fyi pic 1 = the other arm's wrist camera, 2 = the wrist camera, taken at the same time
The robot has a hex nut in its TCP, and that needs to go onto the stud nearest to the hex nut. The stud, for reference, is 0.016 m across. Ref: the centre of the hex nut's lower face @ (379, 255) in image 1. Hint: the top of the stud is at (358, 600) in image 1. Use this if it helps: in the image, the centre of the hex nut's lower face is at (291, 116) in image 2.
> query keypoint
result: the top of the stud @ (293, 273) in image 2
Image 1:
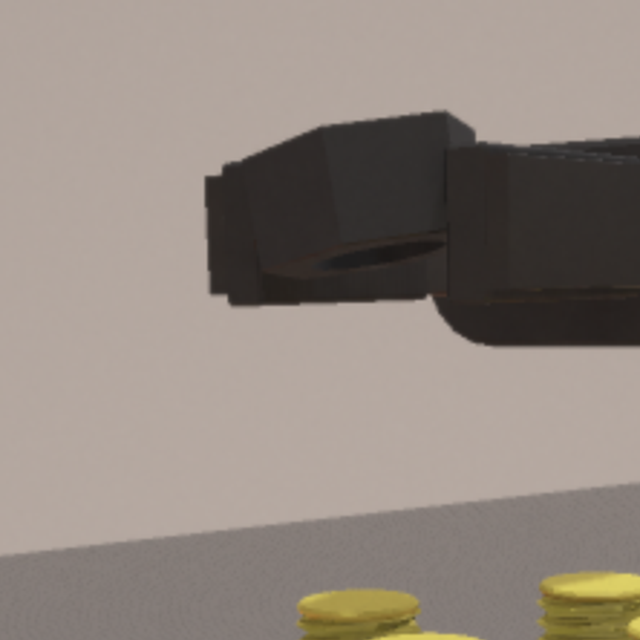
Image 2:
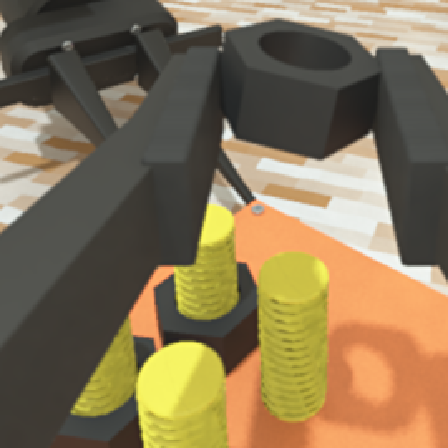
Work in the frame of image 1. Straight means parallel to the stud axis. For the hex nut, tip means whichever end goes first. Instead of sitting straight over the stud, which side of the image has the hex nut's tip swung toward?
Right
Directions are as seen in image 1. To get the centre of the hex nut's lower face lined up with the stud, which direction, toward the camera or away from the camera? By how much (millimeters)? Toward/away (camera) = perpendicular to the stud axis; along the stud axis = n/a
Toward, 4.6 mm
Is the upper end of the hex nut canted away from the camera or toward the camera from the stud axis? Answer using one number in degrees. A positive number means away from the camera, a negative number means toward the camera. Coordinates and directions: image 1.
6
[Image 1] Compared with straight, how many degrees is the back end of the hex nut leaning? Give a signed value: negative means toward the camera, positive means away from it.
+6°
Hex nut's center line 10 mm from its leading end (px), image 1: (365, 173)
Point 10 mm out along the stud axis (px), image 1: (355, 521)
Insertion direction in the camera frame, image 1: [0.02, 0.98, 0.21]
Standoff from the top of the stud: 42.2 mm
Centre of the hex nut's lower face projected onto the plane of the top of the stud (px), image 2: (292, 294)
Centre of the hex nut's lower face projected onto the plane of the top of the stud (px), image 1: (387, 592)
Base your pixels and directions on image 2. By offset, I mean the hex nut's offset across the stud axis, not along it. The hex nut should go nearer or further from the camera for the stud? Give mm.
Further, 5.9 mm.
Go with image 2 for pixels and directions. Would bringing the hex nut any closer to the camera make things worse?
Yes
